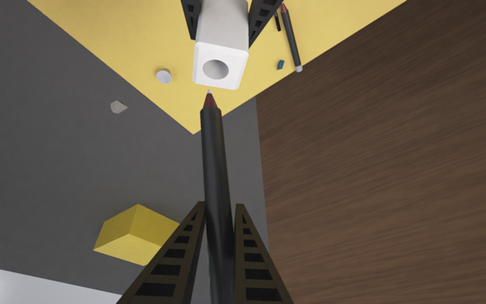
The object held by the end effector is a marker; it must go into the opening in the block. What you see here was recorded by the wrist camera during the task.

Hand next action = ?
Tilt the marker's rear end 7.6 degrees left, pivoting on its leading end. Shift the marker 3 mm right and 15 mm towards the camera. Then guide it straight in.

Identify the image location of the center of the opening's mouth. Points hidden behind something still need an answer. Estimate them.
(215, 70)

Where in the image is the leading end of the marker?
(208, 89)

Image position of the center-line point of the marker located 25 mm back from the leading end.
(211, 126)

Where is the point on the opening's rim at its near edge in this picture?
(216, 59)

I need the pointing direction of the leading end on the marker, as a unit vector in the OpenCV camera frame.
[-0.12, -0.89, 0.43]

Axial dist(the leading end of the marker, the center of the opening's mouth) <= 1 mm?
Yes

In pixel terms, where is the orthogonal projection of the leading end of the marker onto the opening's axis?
(215, 70)

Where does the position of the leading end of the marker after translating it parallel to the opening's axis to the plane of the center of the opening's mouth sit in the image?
(208, 89)
